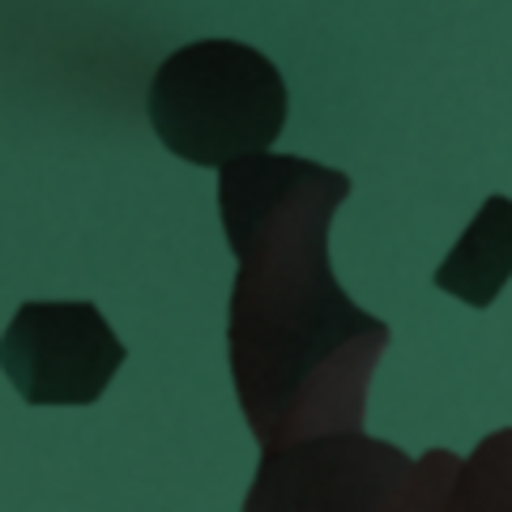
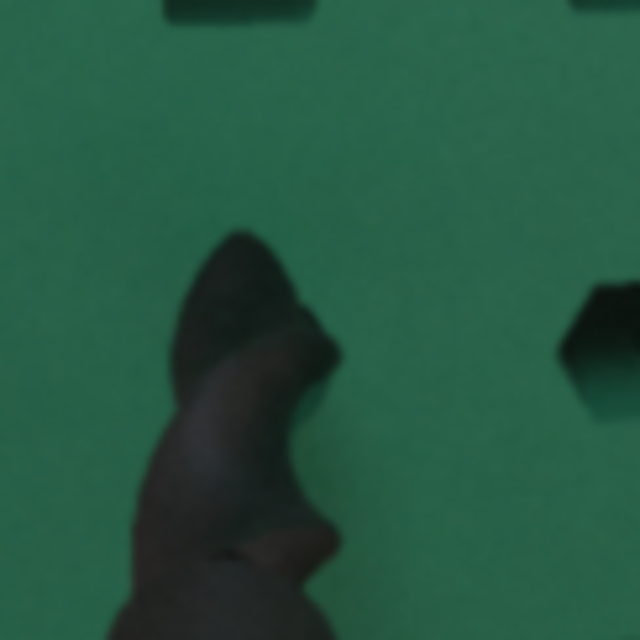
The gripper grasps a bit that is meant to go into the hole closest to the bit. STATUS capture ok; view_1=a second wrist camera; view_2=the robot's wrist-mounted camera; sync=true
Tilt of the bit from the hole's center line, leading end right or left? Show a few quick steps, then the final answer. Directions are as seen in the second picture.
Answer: Leading end at [262, 302]
30 mm back along its center line: [239, 517]
If it were straight, that would be at [283, 514]
The difference has a component of 44.7 px left
At about 22.4 px/mm, that's 44.7 / 22.4 = 2.0 mm
Its back end leans asin(2.0 / 30) = 4° that way, so its leading end points right
Answer: right
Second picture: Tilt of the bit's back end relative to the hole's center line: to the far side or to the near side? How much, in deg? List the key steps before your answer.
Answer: If it were straight, the bit would be seen about 18° from end-on
It's seen about 19° from end-on
Its back end leans 19 - 18 = 1° to the far side, so its leading end points to the near side
Answer: 1 degree to the far side
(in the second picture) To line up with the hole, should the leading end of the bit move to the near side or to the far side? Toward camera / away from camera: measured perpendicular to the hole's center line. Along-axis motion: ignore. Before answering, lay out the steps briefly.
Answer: The second picture: leading end at [262, 302], hole at [250, 364]
The first picture: leading end at [283, 181], hole at [218, 104]
Let g be the gap along the axis, d the offset away from the second picture's camera, and s the offset to the right in the second picture
s ≈ 1.1 mm
In the second picture it looks -3.5 mm out along the axis: 0.34 g + 0.94 d - 0.01 s = -3.5
In the first picture it looks 5.3 mm out along the axis: 0.37 g - 0.41 d + 0.83 s = 5.3
Solving: g = 5.5 mm, d = -5.7 mm
Answer: far side
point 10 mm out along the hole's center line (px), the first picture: [217, 160]
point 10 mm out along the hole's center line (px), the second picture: [254, 425]
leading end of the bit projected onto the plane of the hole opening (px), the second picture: [260, 273]
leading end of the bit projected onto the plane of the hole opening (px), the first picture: [281, 150]
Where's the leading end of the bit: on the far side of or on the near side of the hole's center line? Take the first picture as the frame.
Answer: far side
